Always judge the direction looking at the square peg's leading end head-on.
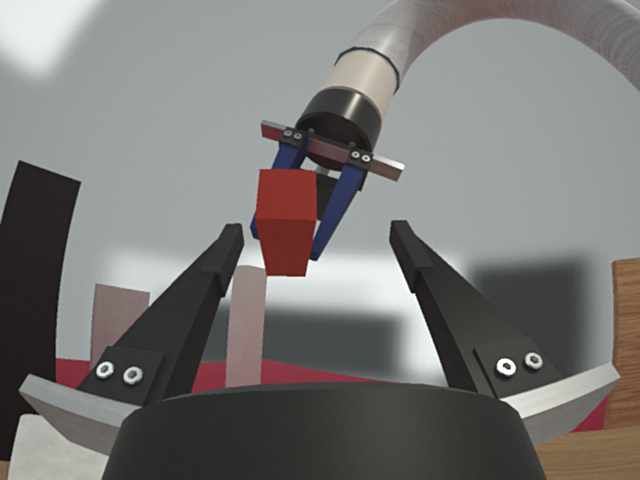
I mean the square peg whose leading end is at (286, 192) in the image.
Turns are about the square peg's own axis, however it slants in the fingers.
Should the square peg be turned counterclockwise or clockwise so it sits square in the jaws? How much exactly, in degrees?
clockwise, 22°
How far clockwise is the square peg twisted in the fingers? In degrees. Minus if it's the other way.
-22
